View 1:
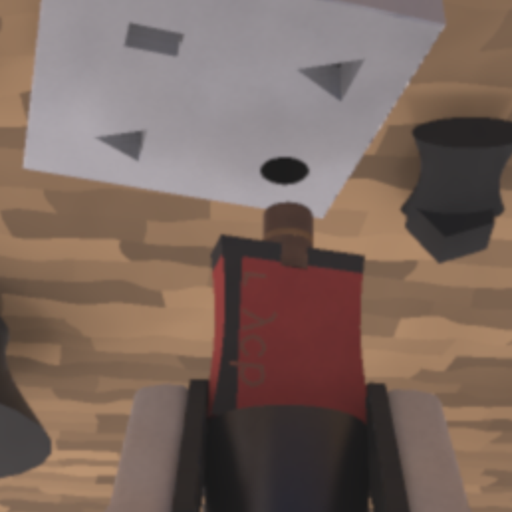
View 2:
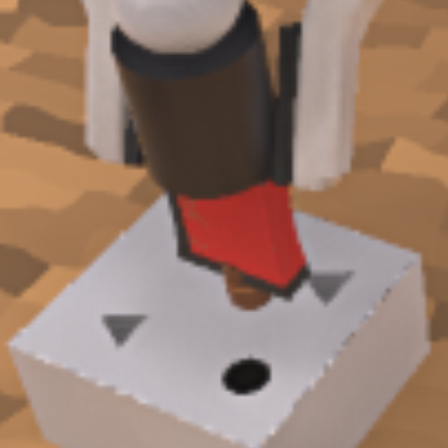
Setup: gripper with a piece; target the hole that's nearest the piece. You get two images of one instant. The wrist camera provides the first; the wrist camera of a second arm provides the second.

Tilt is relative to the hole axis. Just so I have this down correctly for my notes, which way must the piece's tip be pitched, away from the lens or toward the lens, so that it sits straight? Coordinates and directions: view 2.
Toward
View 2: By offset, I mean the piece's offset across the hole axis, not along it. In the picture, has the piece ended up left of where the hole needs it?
No
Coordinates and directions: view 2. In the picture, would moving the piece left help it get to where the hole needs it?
Yes
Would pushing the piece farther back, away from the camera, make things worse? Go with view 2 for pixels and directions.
Yes
